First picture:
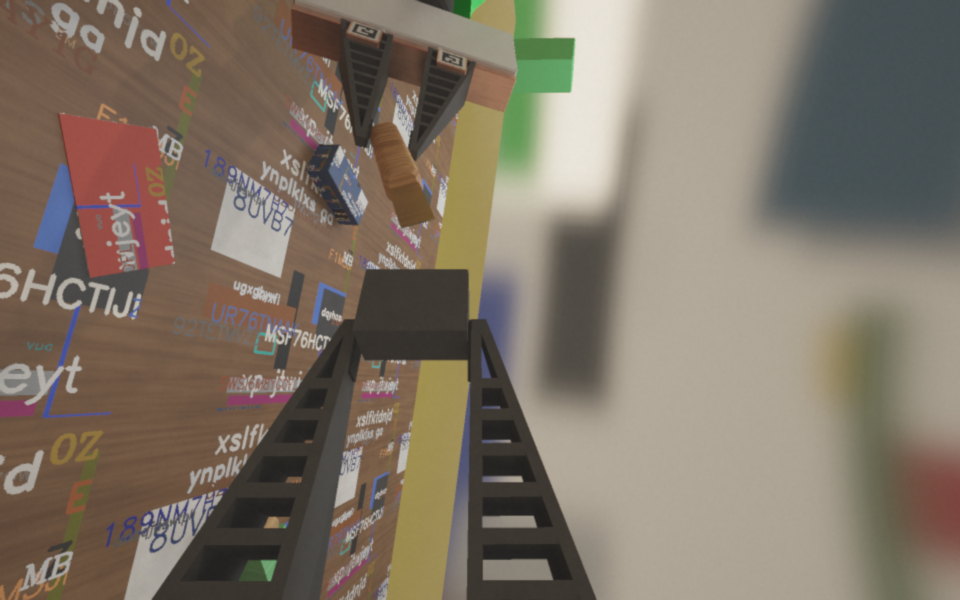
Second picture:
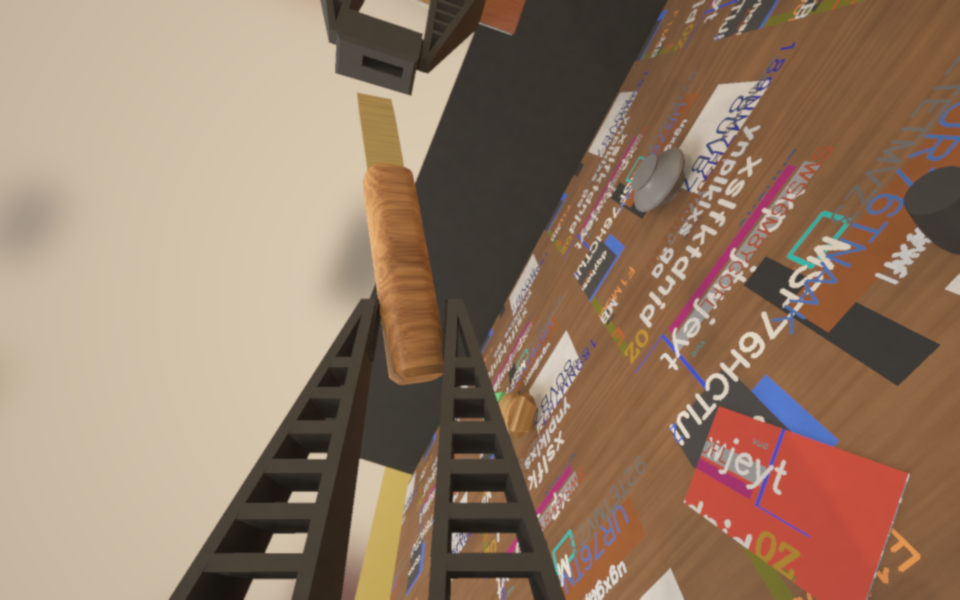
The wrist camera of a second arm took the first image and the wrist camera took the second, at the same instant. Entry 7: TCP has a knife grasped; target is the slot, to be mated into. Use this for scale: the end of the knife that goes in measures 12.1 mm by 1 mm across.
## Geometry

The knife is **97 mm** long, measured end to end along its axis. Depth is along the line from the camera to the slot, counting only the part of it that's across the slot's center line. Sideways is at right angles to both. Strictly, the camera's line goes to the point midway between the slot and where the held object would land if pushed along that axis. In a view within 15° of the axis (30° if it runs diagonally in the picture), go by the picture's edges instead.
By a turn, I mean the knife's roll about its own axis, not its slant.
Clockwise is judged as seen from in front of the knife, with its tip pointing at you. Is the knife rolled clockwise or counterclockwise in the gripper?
counterclockwise
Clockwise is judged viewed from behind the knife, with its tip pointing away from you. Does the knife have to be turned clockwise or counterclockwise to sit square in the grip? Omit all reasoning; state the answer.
counterclockwise
